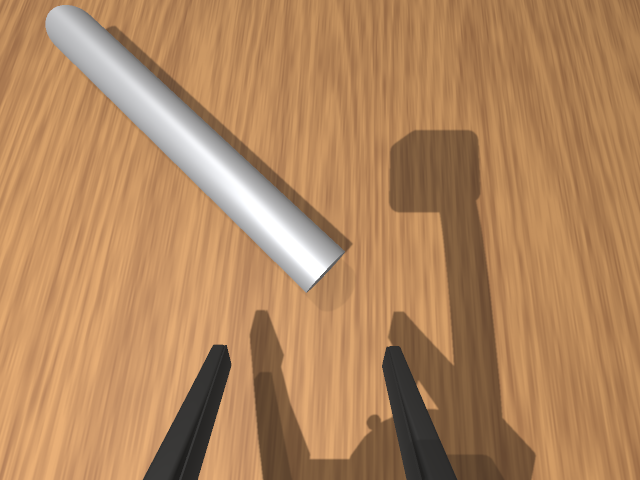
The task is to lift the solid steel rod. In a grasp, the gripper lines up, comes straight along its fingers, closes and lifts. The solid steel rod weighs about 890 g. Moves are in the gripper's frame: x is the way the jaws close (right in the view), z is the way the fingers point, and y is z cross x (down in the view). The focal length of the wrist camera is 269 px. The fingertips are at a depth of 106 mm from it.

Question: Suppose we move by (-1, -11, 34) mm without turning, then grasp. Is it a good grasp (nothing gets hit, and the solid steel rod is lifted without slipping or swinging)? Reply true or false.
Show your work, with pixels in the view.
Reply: Open fingertips: (244, 277) and (370, 279)
Their height above the table: 11 mm
Way in: clear.
The fingers overlap it by 11 mm from their tips.
They meet a corner or a slope.
That's too steep for friction to hold.
Answer: false
